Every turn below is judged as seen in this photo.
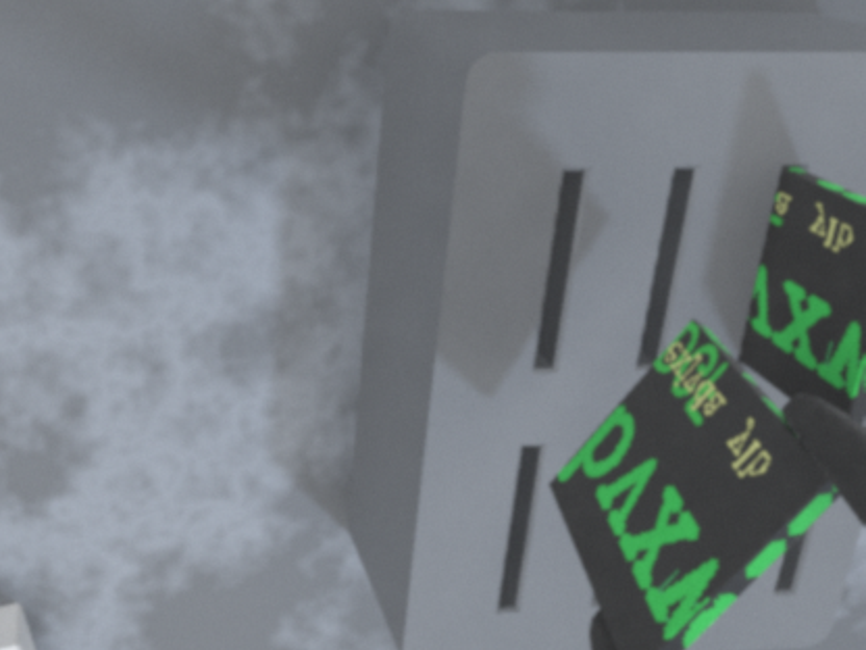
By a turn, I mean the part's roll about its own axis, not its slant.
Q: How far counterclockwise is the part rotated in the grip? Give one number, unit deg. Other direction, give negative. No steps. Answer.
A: -2.7
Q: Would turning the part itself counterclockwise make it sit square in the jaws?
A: Yes
